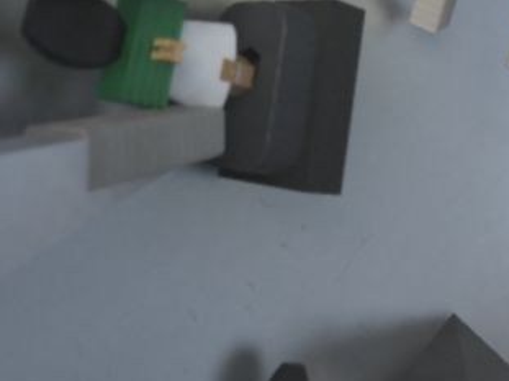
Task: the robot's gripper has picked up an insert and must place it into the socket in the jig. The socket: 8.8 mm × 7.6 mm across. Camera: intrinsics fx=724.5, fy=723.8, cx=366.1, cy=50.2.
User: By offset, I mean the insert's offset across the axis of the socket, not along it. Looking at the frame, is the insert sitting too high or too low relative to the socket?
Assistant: Too low
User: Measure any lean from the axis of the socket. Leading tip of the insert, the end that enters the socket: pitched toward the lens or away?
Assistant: Away
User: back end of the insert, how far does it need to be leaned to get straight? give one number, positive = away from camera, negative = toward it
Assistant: +4°
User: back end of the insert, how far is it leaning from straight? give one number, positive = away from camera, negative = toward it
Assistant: -4°
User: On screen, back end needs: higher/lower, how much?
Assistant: Lower, 3°
